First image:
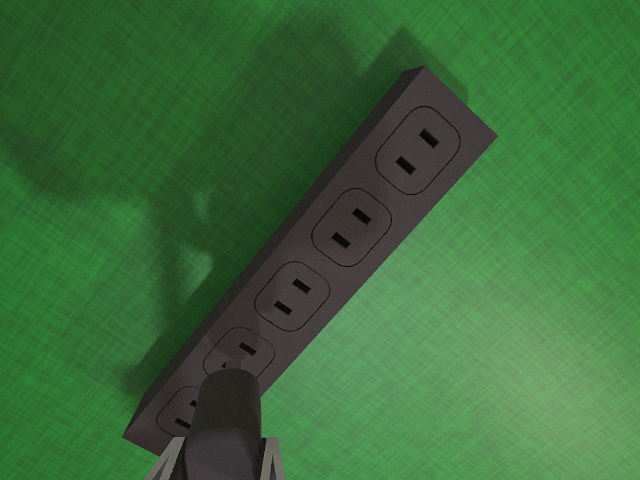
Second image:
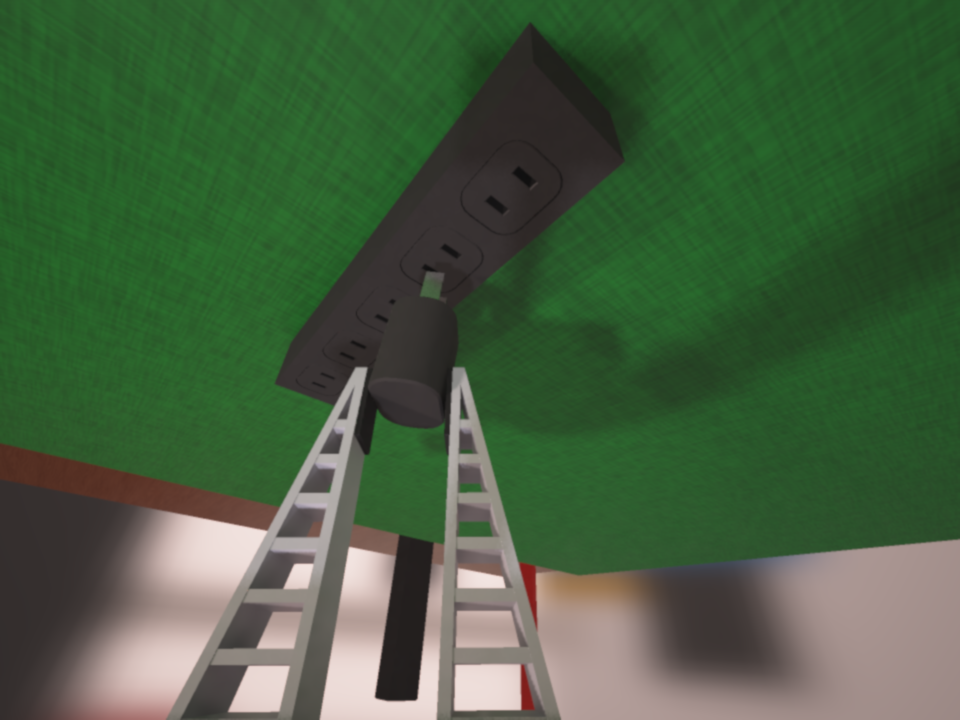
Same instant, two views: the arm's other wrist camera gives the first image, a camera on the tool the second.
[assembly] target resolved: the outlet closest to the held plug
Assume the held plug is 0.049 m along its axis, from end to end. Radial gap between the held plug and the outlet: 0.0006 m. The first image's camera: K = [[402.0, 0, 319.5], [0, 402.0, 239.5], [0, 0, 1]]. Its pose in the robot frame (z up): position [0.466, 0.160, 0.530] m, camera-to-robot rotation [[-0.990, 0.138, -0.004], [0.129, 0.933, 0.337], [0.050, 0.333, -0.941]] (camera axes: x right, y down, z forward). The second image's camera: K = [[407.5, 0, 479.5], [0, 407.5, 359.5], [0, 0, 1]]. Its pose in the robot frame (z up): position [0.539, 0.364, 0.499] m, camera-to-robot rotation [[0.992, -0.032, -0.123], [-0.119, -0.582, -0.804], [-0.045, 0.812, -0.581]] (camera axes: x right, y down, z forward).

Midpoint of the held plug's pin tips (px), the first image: [235, 374]
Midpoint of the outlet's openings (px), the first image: [238, 359]
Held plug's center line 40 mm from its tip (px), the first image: [226, 451]
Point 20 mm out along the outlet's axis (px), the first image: [231, 390]
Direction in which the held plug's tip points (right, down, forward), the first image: [-0.13, -0.28, 0.95]
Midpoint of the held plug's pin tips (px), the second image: [437, 285]
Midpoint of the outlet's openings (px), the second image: [441, 262]
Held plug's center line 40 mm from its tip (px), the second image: [414, 381]
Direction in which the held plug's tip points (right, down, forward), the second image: [0.13, -0.84, 0.53]
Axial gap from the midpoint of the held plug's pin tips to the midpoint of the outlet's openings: 11.6 mm
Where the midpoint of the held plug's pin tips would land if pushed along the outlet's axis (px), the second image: [440, 264]
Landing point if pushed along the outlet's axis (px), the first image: [239, 357]
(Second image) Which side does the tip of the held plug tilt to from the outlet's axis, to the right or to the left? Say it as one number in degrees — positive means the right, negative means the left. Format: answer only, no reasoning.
4
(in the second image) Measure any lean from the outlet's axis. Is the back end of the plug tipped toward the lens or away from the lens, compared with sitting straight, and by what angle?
Away from the lens, 4°
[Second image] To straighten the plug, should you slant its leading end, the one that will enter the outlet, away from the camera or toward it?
away
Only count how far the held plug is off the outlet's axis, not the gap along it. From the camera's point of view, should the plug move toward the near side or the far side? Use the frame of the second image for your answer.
Toward the near side.
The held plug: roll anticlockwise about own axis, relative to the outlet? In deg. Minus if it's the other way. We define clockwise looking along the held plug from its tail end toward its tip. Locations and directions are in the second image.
39
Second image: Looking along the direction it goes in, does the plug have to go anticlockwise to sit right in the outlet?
No
